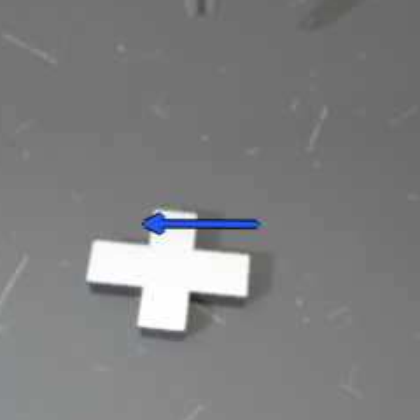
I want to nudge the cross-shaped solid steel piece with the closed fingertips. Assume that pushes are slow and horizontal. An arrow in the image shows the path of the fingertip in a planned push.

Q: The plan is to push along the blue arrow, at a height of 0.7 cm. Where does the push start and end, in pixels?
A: From (256, 224) to (146, 223)

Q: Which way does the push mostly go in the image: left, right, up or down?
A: left

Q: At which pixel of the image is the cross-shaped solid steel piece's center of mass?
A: (169, 274)

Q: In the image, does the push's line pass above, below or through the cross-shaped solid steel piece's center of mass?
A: Above it

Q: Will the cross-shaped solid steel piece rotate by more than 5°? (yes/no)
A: yes
